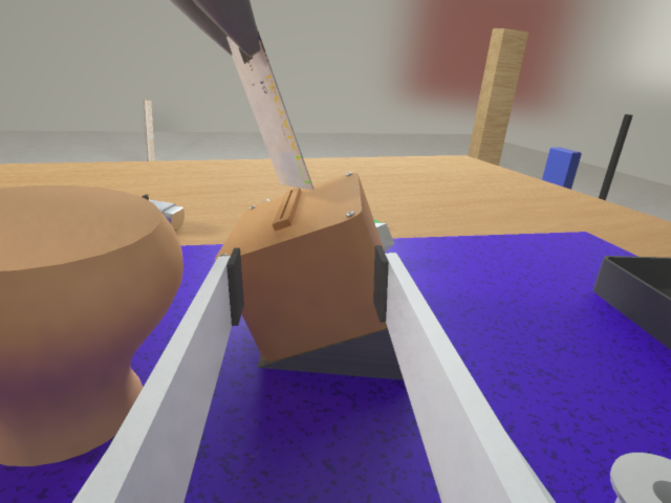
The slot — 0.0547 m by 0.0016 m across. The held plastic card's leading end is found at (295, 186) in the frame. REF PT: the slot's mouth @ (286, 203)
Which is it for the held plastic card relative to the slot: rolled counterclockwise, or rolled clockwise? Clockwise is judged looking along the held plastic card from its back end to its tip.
counterclockwise
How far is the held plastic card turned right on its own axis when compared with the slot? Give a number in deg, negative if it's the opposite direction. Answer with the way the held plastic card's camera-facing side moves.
28
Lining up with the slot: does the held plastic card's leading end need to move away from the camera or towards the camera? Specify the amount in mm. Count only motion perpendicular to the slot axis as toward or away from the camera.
Unclear from this view: probably between 7.0 mm towards and 4.0 mm away. A closer look or another angle would help.
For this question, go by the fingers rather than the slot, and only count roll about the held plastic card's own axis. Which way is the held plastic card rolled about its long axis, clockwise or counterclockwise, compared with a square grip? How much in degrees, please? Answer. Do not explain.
counterclockwise, 10°
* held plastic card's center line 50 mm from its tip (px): (263, 97)
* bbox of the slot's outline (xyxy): [279, 189, 293, 218]
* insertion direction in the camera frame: [0.33, 0.87, 0.36]
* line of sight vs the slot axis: 77°
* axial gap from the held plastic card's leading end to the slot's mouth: 6.5 mm
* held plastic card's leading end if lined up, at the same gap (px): (282, 192)
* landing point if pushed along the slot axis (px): (300, 197)
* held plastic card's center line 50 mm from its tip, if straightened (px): (261, 98)
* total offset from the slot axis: 8.1 mm
